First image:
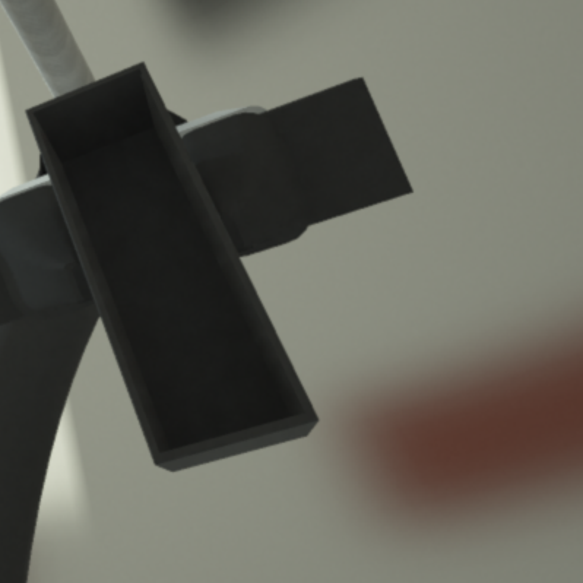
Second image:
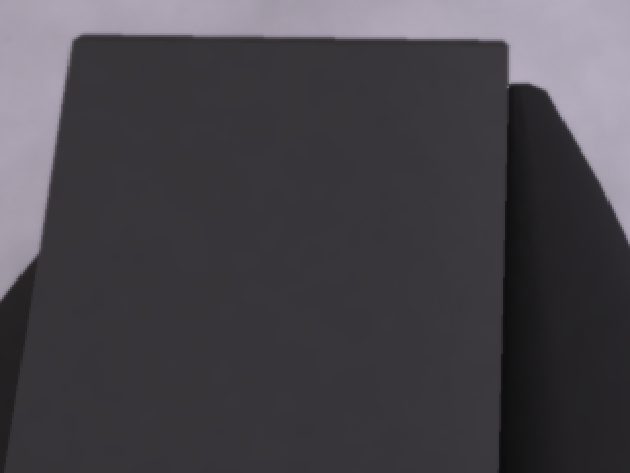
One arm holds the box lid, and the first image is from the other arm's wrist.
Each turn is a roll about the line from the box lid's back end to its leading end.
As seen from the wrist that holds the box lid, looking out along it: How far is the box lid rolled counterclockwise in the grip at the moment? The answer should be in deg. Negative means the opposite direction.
-1
